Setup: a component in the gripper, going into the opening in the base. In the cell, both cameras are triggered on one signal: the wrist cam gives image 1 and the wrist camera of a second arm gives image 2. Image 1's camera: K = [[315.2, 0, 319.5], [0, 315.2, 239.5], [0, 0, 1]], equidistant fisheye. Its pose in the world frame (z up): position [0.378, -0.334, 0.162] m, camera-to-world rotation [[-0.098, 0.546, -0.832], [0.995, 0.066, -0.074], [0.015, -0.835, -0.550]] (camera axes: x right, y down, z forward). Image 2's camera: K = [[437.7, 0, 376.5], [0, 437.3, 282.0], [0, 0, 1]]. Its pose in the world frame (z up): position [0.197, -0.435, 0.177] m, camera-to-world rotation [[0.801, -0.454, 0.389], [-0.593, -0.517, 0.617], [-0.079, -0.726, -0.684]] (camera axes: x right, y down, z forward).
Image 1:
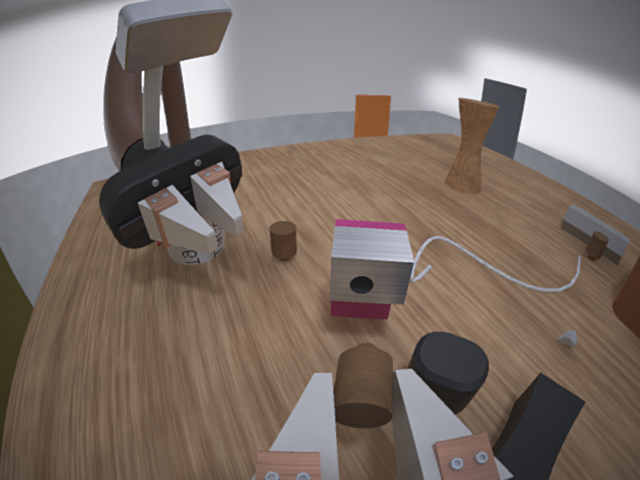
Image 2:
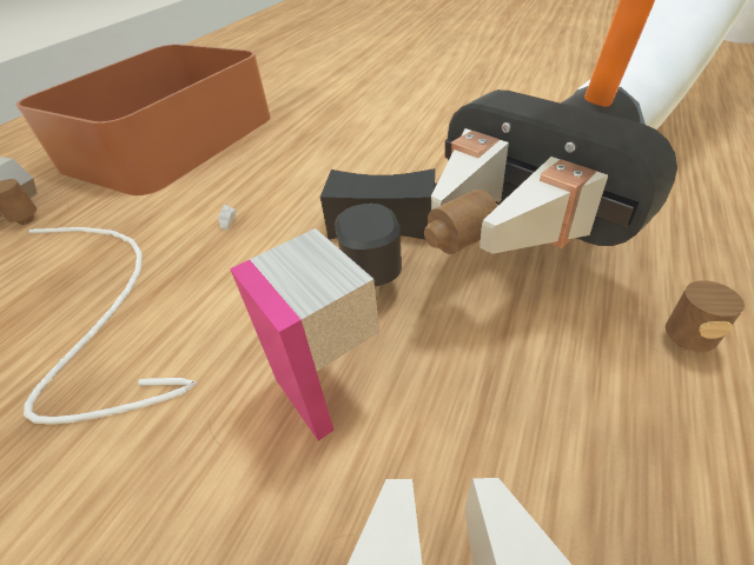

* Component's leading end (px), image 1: (366, 349)
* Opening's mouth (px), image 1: (361, 285)
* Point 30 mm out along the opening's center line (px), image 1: (361, 329)
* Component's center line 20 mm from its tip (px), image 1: (363, 391)
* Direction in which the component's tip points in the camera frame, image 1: [0.15, -0.54, 0.83]
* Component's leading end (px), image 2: (430, 237)
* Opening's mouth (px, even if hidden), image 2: (353, 288)
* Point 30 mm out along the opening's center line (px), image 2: (411, 256)
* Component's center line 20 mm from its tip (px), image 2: (465, 220)
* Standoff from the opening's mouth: 42.5 mm
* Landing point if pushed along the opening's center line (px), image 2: (350, 282)
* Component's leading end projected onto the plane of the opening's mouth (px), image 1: (365, 282)
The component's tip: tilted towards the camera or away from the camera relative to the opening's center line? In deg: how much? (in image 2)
2° away
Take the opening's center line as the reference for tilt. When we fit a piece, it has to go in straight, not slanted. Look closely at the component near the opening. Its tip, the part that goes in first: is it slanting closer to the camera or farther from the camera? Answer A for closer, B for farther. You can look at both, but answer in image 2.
B
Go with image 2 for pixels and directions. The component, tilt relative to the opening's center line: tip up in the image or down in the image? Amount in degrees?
2° up
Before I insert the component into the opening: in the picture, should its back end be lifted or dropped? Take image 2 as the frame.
Lifted
